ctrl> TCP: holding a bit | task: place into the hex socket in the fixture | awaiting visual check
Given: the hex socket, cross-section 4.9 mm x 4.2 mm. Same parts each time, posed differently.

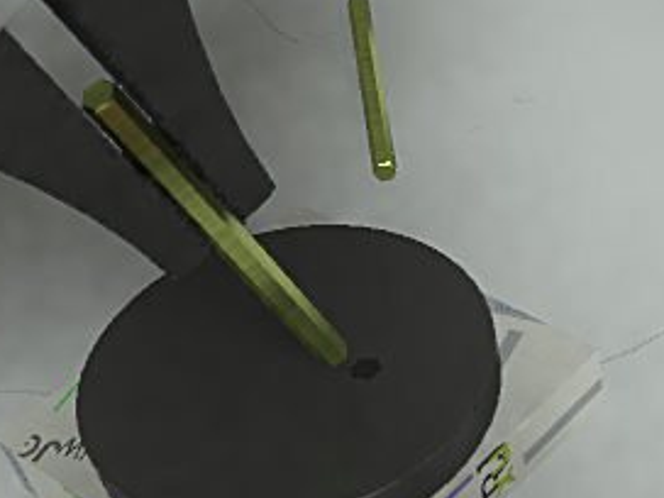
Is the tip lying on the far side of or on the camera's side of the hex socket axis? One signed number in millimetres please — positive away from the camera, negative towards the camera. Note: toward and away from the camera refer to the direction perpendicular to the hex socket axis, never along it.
-1.0
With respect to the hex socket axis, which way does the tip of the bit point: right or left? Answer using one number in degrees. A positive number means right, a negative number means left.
+15
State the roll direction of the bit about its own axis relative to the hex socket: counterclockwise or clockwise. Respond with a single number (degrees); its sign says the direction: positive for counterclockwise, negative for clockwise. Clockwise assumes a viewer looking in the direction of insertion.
-23
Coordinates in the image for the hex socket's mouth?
(364, 366)
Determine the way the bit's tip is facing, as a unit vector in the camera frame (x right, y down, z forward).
[0.25, 0.38, 0.89]

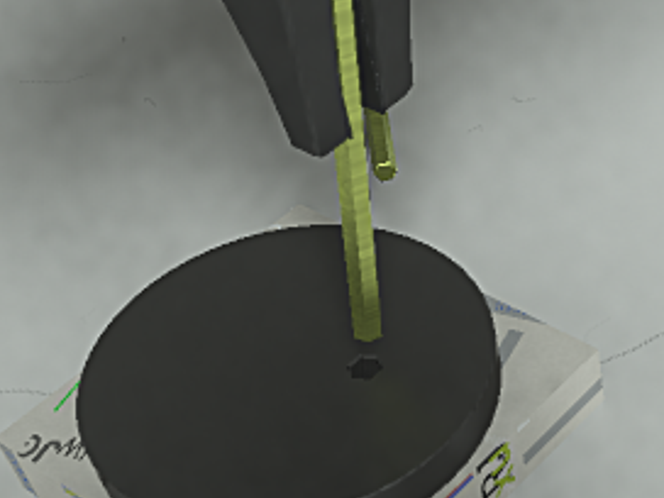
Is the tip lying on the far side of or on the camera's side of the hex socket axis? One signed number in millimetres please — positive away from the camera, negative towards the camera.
+2.4
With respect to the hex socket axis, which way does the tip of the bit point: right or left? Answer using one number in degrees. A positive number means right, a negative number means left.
-7
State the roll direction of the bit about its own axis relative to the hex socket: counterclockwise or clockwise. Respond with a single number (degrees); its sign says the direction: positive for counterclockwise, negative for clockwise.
-16
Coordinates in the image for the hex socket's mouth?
(364, 366)
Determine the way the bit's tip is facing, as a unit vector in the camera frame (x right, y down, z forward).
[-0.03, 0.71, 0.71]

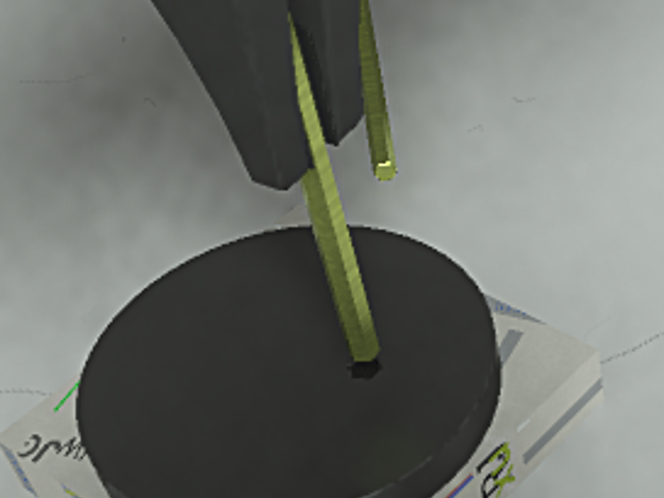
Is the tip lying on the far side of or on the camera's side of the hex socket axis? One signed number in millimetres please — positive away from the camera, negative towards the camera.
-3.4
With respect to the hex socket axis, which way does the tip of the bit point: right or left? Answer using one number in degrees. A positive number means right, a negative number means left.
0
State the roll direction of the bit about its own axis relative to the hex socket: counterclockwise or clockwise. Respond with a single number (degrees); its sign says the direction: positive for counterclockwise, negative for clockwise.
+7
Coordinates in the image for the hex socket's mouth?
(364, 366)
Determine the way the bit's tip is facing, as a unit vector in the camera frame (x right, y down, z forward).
[0.08, 0.66, 0.75]

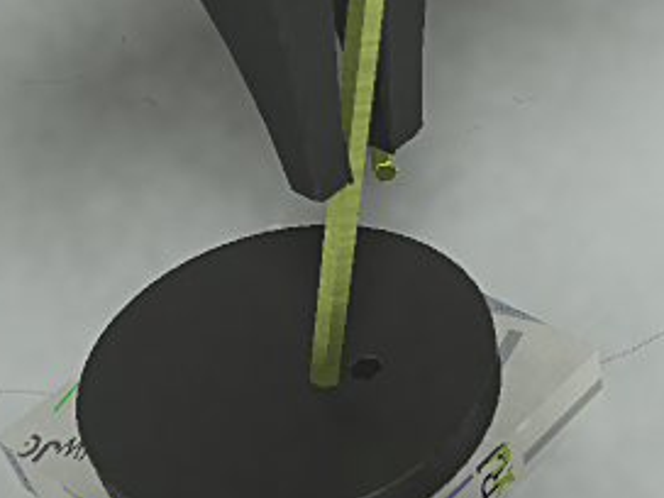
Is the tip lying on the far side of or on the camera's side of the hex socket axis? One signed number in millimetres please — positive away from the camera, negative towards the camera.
-3.8
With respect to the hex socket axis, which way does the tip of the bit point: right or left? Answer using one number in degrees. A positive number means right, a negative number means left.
-18
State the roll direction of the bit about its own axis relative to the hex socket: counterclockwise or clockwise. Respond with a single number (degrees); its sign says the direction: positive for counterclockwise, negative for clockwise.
-20
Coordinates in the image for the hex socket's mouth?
(364, 366)
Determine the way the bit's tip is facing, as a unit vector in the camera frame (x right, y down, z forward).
[-0.21, 0.72, 0.66]

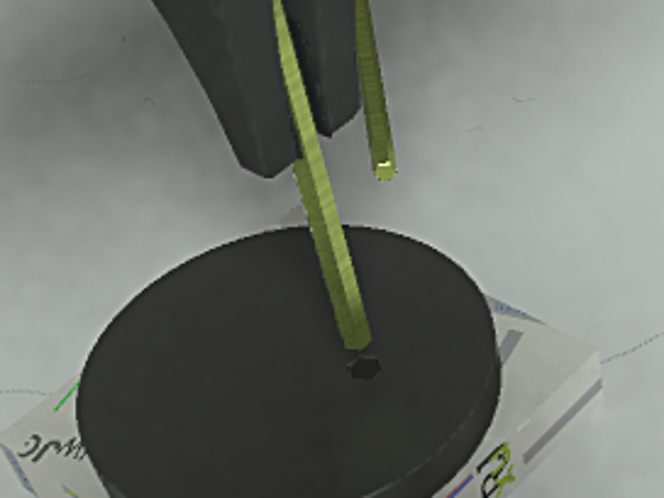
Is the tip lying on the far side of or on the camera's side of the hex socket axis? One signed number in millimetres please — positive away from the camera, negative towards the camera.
0.0
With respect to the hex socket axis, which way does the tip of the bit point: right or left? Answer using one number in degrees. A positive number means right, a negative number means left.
0
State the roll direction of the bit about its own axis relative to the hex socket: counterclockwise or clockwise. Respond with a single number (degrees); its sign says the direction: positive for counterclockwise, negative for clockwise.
0
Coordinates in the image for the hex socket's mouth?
(364, 366)
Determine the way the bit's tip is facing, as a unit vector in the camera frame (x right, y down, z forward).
[0.08, 0.66, 0.75]

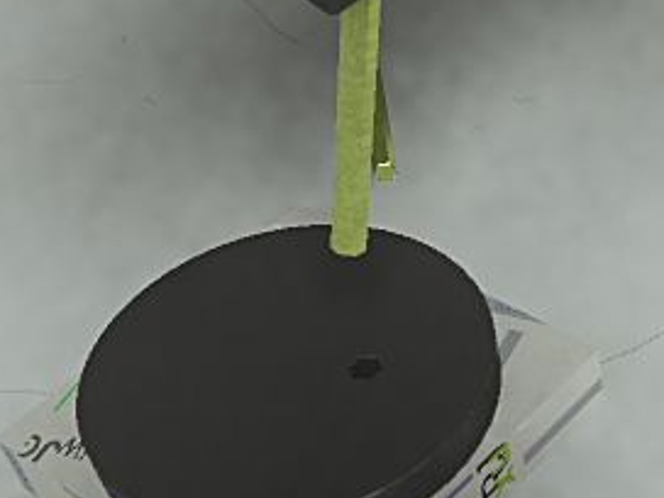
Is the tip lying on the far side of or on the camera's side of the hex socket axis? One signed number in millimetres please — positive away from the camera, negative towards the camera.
-6.9
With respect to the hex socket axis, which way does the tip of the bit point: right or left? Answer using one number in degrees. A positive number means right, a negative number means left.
-16
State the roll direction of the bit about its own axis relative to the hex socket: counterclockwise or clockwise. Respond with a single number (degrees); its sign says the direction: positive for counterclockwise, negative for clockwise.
+9
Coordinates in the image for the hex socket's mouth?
(364, 366)
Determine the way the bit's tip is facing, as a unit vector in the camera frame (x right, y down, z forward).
[-0.14, 0.83, 0.54]

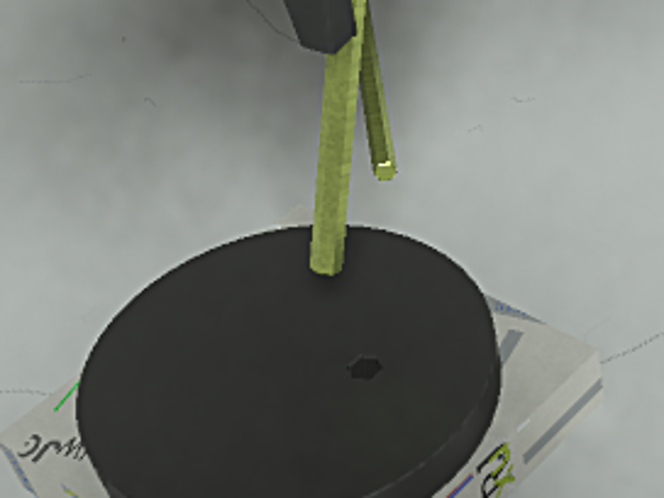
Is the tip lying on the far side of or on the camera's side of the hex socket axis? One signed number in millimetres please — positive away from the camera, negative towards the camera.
+8.5
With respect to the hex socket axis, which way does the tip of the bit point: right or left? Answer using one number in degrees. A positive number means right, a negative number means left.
-19
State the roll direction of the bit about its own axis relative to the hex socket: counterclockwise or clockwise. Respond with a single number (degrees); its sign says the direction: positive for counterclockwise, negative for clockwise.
+12
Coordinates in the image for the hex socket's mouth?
(364, 366)
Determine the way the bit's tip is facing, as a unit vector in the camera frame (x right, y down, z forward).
[-0.16, 0.87, 0.47]

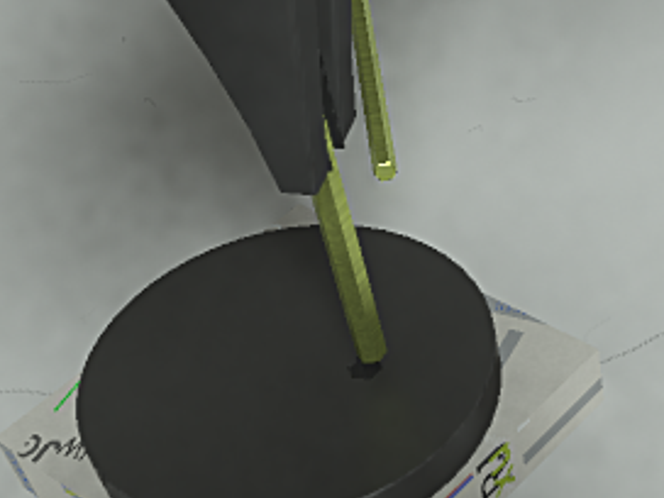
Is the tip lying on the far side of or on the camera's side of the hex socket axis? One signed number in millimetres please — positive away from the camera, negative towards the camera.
+0.6
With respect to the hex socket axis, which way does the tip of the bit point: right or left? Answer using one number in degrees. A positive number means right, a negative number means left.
0
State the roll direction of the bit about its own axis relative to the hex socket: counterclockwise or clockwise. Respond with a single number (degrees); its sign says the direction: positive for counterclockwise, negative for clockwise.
+9
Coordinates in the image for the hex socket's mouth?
(364, 366)
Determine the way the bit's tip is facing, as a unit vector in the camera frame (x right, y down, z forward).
[0.09, 0.66, 0.75]
